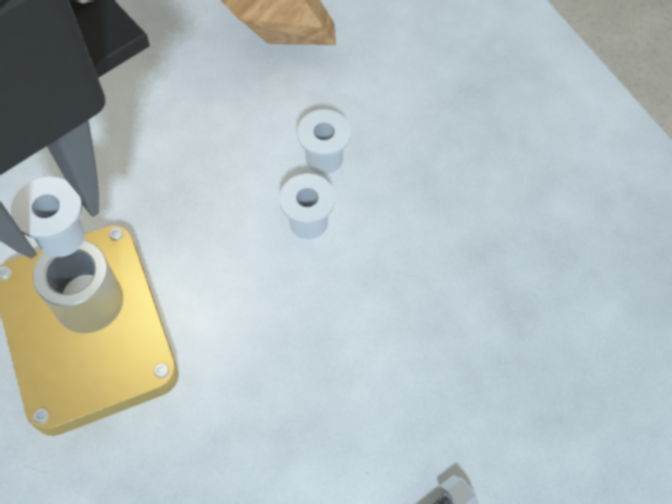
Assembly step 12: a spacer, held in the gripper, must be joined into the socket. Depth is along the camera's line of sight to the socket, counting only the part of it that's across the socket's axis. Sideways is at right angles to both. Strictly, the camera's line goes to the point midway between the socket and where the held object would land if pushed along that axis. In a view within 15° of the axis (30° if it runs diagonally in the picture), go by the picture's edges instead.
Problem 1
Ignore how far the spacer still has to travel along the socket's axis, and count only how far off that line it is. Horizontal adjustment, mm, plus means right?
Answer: -4.1 mm

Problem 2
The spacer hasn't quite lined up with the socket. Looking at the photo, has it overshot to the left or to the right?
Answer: It has overshot to the right.

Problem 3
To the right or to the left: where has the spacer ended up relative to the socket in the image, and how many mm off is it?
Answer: To the right, 4.1 mm

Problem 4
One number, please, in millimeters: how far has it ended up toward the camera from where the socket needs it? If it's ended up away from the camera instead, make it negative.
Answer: -4.4 mm

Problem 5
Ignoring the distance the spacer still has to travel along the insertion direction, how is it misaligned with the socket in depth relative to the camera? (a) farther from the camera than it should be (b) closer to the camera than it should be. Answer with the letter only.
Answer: a

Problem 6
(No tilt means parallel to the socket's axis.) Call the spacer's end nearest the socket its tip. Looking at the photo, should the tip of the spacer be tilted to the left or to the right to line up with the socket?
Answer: To the right.
